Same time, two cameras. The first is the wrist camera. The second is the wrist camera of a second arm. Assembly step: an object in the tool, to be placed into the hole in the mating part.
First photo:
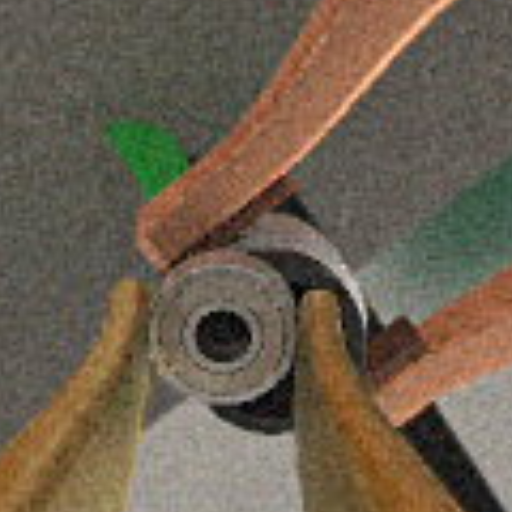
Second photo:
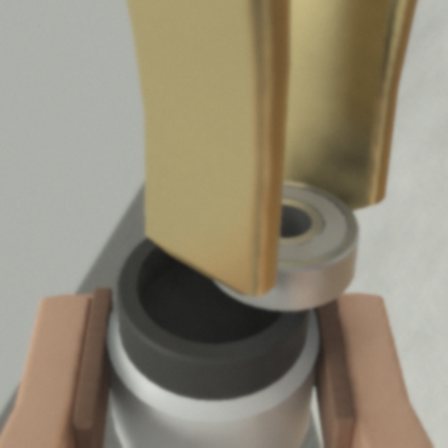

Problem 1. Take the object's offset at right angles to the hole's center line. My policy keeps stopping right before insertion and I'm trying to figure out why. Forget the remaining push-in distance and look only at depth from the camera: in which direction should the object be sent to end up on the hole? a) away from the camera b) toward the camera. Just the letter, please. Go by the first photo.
a
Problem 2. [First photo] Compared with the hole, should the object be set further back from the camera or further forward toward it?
Further back
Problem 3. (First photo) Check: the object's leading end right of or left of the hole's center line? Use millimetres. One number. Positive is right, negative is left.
-5.3
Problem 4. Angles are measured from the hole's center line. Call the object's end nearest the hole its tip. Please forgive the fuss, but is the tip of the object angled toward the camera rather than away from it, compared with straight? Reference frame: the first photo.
Yes
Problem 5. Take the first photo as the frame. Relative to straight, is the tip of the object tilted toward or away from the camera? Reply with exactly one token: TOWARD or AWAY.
TOWARD
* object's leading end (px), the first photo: [223, 319]
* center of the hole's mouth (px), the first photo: [277, 350]
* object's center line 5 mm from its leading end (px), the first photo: [222, 334]
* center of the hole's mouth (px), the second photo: [214, 280]
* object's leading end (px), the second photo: [280, 258]
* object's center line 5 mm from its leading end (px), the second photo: [282, 225]
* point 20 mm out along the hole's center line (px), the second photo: [217, 151]
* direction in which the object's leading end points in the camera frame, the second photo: [-0.03, 0.92, 0.40]
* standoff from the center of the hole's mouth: 1.3 mm
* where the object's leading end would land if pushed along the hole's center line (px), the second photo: [280, 266]
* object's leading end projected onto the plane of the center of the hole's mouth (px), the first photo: [222, 316]
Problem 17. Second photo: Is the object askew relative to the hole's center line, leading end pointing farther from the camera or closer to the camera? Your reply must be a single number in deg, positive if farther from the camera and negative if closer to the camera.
-7
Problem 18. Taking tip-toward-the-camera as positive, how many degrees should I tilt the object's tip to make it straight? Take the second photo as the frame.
-7 degrees
